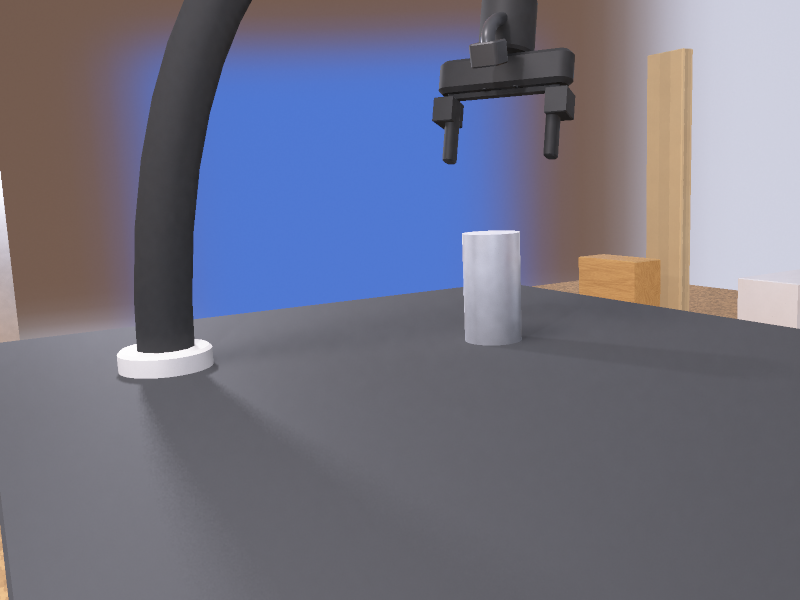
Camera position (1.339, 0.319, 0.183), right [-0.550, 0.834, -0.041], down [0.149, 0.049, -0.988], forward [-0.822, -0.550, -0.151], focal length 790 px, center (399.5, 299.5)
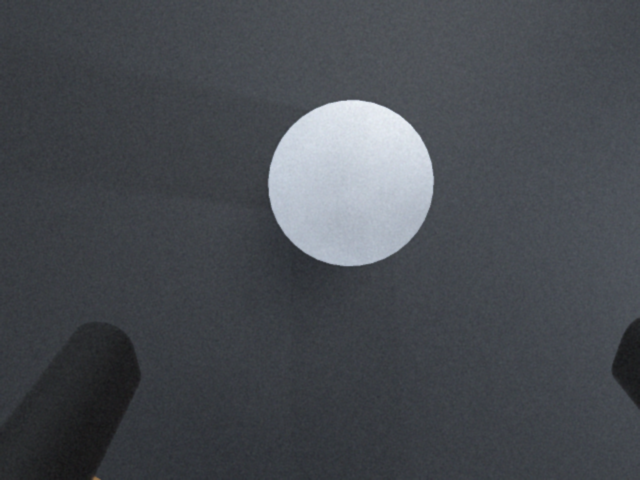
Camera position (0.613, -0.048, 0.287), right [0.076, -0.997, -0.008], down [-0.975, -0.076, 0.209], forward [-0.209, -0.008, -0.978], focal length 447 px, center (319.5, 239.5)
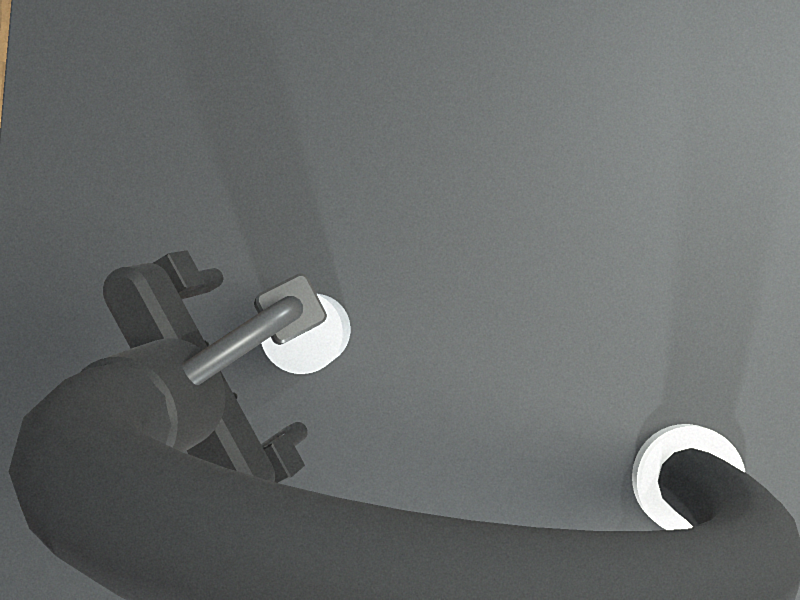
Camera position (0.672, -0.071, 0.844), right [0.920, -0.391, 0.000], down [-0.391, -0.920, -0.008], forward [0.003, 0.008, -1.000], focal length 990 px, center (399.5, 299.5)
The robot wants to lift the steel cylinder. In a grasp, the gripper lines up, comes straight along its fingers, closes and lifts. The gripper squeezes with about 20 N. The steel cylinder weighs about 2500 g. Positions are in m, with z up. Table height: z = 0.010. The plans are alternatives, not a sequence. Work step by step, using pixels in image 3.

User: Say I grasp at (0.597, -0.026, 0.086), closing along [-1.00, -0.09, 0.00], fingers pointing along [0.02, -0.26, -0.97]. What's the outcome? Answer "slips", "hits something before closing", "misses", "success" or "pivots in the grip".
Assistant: Open fingertips: (228, 324) and (344, 262)
Their height above the table: 0.076 m
Way in: clear.
The fingers overlap it by 0.026 m from their tips.
They meet a corner or a slope.
That's too steep for friction to hold.
Answer: slips

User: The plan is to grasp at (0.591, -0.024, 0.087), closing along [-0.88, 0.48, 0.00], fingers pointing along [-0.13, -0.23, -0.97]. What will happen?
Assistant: Open fingertips: (213, 286) and (344, 299)
Their height above the table: 0.077 m
Way in: clear.
The fingers overlap it by 0.036 m from their tips.
They meet a corner or a slope.
That's too steep for friction to hold.
Answer: It slips out as the fingers close.
